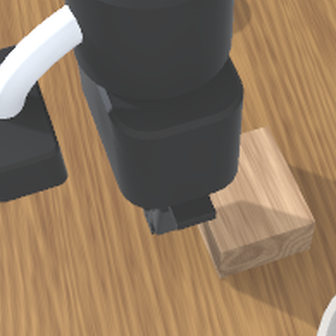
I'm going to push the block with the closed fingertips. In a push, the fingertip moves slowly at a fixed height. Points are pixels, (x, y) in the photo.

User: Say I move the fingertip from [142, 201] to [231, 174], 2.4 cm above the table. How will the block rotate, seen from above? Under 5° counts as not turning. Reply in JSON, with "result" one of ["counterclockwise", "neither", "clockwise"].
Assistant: {"result": "clockwise"}
